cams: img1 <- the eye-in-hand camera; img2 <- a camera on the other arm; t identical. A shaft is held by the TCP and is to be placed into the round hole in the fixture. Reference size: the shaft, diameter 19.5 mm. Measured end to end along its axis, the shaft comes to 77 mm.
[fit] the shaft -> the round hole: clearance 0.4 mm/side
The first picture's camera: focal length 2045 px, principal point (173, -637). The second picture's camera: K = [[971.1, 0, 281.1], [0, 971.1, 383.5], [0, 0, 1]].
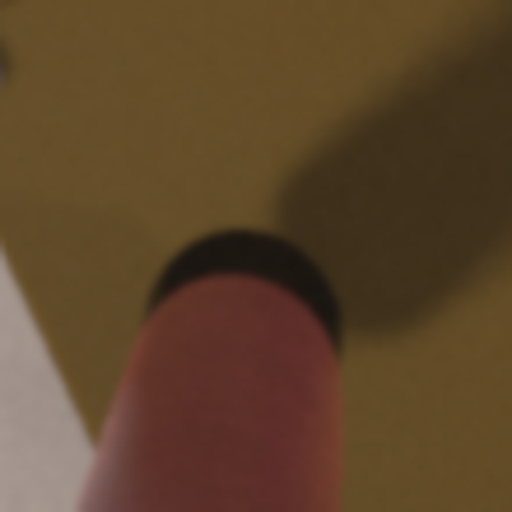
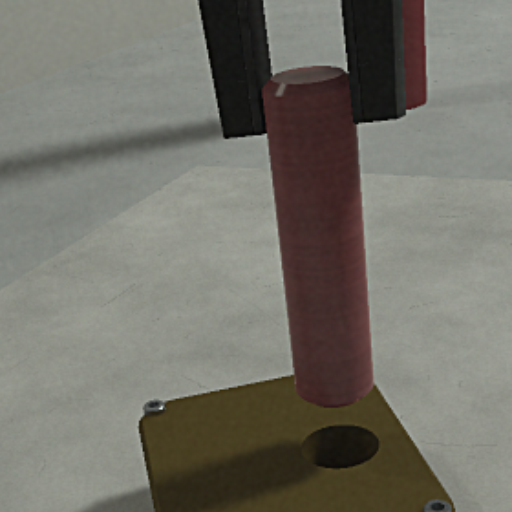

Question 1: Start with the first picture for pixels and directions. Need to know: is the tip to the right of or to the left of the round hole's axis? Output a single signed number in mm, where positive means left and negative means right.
0.0
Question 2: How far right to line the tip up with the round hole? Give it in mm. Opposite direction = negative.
0.0
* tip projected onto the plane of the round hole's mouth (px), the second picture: (339, 445)
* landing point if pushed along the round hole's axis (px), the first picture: (243, 336)
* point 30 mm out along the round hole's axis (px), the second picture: (330, 342)
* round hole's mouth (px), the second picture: (340, 445)
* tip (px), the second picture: (335, 391)
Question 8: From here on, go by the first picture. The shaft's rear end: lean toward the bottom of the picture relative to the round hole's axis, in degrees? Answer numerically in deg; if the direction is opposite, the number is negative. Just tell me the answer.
0
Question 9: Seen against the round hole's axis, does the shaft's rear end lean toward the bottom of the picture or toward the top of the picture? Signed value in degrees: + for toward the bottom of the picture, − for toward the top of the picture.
0
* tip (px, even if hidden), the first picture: (234, 383)
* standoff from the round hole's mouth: 16.2 mm
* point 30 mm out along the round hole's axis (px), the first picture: (226, 429)
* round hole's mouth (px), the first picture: (242, 335)
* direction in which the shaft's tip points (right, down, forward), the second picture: [0.10, 0.86, 0.50]
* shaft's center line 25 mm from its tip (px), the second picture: (327, 300)
